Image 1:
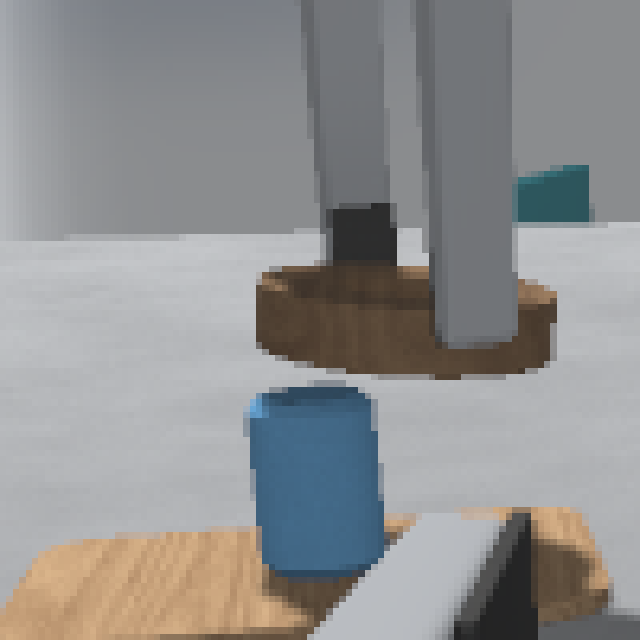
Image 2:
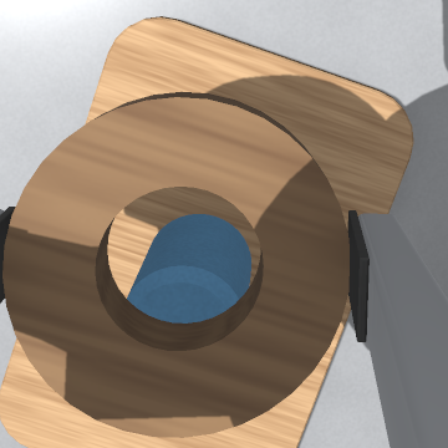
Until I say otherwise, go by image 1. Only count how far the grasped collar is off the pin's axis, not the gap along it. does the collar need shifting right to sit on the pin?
no
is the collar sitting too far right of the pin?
yes
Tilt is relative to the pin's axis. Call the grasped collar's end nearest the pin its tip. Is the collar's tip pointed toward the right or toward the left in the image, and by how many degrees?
Toward the left, 7°
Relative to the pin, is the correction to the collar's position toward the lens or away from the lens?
Toward the lens
